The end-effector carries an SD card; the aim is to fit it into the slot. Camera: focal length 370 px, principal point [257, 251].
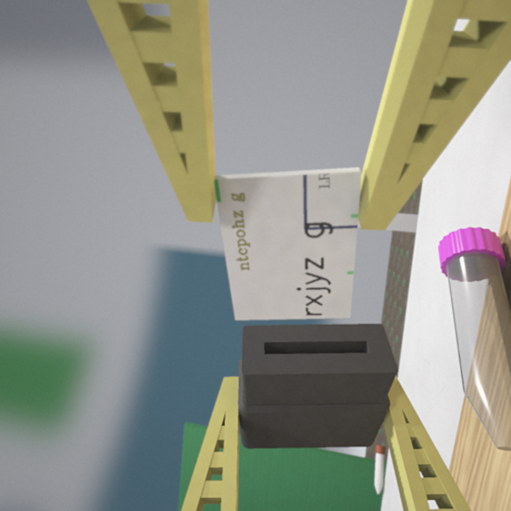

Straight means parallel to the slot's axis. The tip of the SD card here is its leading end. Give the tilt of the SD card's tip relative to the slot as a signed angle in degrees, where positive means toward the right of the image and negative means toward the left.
+5°

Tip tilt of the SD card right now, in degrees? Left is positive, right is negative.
-5°

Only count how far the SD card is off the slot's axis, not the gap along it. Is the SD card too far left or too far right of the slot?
left

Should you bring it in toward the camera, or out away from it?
Out away from it

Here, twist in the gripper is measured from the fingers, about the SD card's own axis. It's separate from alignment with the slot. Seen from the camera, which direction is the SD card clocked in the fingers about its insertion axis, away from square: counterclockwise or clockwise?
clockwise

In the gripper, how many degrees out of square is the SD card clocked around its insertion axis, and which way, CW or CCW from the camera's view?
2° CW

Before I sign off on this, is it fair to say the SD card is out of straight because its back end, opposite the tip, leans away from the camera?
Yes

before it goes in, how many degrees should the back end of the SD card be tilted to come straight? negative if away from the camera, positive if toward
+6°

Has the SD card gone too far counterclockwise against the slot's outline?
No

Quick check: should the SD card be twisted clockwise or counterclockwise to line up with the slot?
counterclockwise

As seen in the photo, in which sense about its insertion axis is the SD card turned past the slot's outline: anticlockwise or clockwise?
clockwise
